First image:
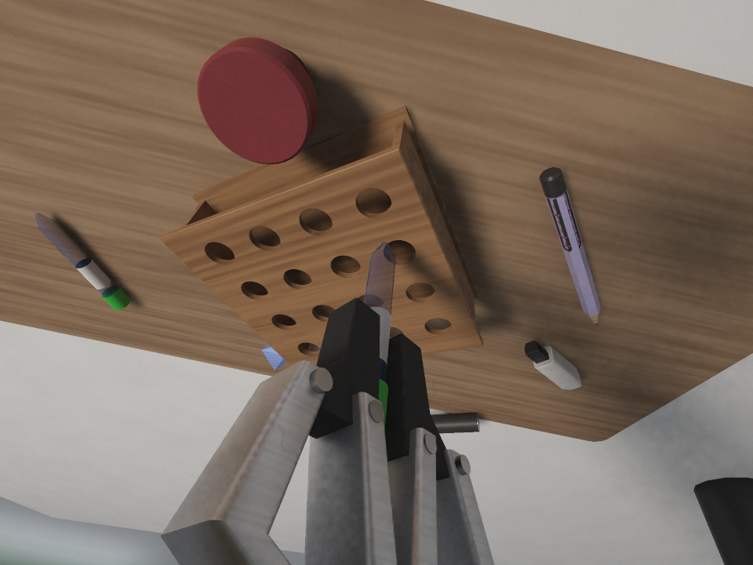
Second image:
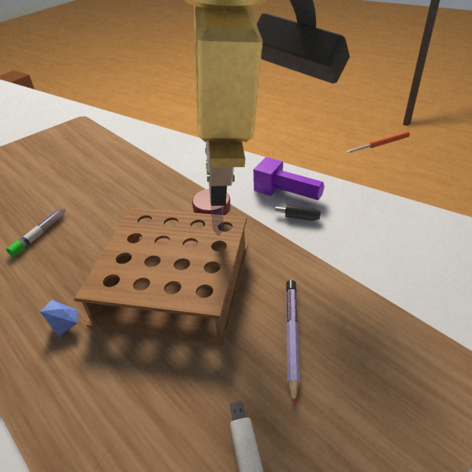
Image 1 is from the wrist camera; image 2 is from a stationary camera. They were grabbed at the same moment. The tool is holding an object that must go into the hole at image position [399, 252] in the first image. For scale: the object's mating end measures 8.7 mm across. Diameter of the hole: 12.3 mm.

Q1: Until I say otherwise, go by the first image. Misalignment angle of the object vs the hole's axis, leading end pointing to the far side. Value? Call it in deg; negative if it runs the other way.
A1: 1
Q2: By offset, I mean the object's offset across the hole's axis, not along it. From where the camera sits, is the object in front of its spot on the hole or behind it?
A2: in front
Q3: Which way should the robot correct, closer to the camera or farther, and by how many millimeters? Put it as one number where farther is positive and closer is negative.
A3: +6 mm
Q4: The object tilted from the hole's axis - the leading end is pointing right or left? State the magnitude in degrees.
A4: Left, 1°
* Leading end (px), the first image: (385, 244)
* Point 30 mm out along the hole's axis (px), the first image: (392, 313)
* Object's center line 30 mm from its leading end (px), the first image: (377, 307)
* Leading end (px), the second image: (218, 235)
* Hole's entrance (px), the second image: (219, 245)
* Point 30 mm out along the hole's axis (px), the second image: (215, 216)
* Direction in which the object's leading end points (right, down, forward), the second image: [0.02, 0.75, 0.66]
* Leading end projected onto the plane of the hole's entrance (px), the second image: (219, 238)
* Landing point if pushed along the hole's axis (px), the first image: (386, 237)
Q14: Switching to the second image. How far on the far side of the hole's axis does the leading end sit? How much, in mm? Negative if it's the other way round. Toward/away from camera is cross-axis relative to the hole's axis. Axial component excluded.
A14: 9
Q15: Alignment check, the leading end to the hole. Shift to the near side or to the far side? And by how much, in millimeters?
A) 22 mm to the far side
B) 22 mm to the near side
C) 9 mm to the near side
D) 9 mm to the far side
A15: C
